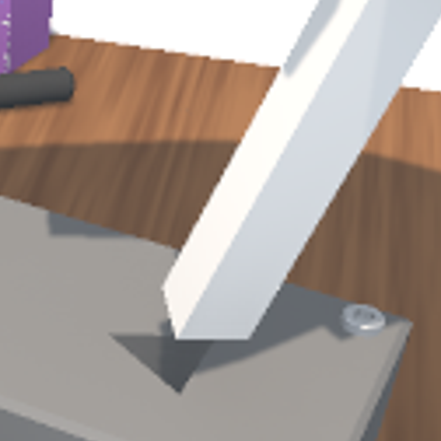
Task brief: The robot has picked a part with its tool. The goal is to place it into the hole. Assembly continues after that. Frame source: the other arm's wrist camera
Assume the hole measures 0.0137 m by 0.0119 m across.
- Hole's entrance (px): (168, 354)
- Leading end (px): (195, 321)
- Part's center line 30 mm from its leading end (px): (321, 100)
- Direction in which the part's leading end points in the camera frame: [-0.34, 0.78, 0.52]
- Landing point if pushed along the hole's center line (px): (188, 360)
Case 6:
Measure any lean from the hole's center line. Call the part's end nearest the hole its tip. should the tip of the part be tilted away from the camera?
yes
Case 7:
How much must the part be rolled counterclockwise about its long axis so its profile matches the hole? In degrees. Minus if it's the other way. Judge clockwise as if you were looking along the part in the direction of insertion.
33
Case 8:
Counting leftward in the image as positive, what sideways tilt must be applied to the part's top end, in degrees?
17°
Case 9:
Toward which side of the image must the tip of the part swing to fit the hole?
Right
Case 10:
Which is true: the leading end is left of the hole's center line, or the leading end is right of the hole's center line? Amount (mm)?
Right, 2.5 mm
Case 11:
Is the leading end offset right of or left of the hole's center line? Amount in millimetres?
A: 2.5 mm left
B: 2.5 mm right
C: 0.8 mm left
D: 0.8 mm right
B
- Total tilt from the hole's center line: 19°
